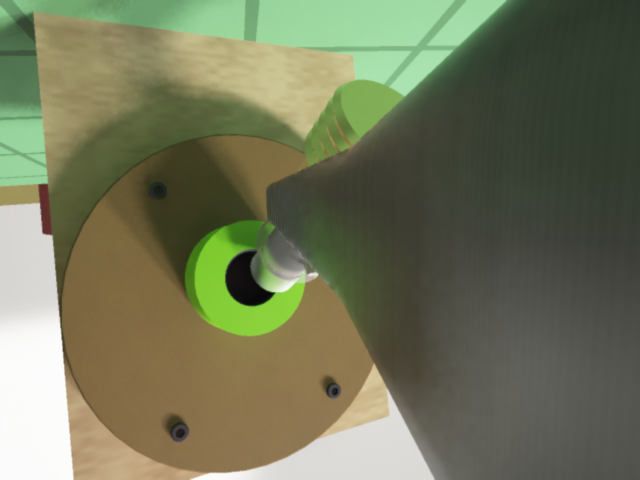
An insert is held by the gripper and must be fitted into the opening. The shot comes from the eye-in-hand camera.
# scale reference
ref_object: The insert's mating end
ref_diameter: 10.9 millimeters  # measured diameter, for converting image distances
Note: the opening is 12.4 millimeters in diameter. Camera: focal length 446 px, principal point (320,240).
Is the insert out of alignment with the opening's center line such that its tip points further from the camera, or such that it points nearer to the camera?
nearer
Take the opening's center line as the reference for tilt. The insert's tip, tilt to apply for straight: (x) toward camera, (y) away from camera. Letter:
y
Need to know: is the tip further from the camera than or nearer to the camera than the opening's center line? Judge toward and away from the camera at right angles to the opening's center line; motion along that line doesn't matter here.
further
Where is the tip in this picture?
(272,271)
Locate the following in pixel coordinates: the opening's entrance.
(253,277)
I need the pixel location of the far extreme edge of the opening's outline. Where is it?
(278,277)
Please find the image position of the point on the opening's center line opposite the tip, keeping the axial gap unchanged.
(256,277)
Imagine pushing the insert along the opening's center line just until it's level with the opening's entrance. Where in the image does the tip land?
(268,271)
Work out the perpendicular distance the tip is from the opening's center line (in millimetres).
3.9 mm
